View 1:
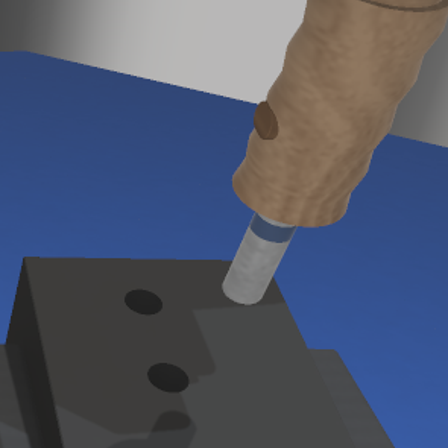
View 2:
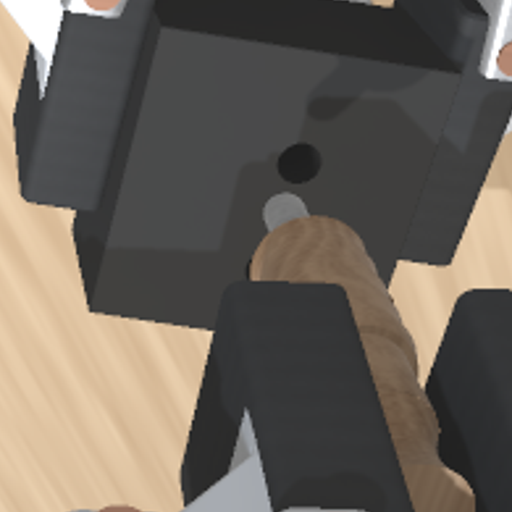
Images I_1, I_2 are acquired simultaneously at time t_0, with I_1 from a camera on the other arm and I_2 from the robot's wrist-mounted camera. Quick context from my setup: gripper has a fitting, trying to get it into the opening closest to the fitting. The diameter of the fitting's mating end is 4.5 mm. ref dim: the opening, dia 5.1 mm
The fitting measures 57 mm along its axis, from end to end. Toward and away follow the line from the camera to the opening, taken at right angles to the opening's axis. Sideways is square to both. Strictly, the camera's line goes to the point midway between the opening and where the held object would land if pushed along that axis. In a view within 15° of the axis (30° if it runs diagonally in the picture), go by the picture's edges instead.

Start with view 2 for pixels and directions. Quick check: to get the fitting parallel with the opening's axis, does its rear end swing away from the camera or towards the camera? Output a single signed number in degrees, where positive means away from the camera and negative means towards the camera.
1

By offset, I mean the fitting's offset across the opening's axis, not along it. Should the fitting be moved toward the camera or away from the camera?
away from the camera

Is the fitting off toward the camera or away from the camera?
toward the camera

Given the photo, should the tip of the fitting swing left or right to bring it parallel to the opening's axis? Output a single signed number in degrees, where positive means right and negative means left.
-1
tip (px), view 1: (241, 291)
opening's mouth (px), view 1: (168, 377)
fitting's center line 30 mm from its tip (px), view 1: (356, 50)
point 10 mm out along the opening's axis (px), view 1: (191, 320)
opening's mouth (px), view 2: (299, 163)
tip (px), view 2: (283, 211)
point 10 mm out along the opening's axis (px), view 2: (318, 198)
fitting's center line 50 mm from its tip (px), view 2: (394, 461)
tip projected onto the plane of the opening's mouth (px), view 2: (258, 161)
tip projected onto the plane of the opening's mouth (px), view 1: (204, 375)
